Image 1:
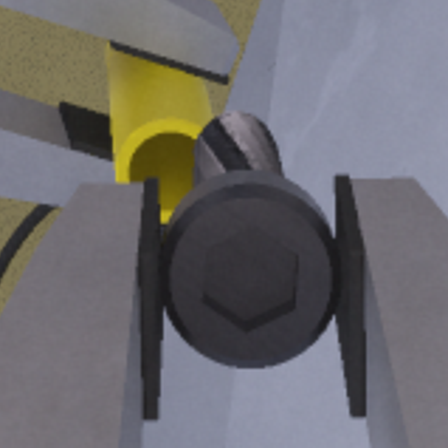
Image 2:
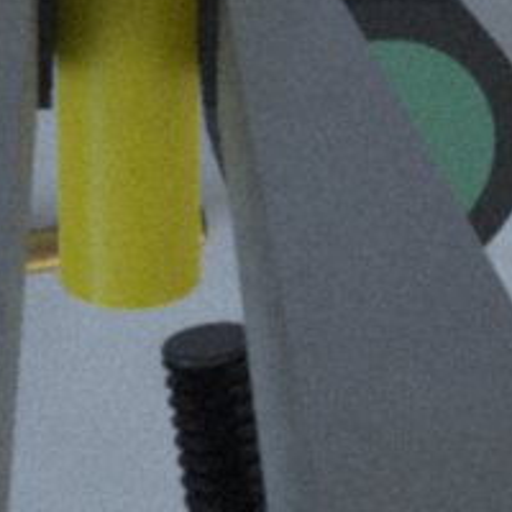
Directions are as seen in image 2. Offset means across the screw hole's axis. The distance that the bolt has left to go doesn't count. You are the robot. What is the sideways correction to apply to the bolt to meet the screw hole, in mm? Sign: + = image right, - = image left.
-9.0 mm
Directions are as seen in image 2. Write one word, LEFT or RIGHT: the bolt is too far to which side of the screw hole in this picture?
RIGHT
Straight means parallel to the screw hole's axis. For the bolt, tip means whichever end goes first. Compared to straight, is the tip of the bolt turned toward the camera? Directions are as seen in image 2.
No
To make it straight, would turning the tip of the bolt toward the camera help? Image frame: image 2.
Yes
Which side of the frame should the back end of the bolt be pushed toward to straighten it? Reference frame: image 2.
Left
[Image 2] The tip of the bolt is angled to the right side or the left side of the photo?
It is angled to the left side.
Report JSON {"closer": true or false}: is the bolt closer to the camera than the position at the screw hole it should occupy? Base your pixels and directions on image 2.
{"closer": false}
